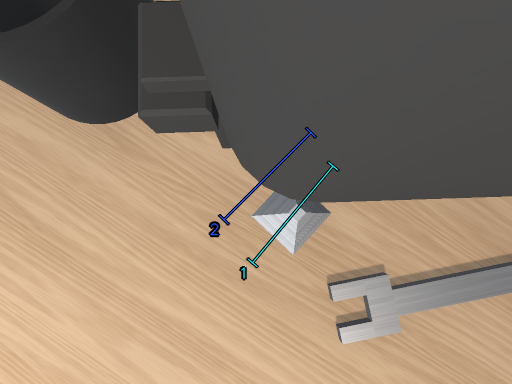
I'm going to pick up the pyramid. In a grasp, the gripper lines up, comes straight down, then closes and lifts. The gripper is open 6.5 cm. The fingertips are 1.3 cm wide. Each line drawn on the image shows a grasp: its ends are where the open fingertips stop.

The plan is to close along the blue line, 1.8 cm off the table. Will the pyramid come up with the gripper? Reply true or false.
false
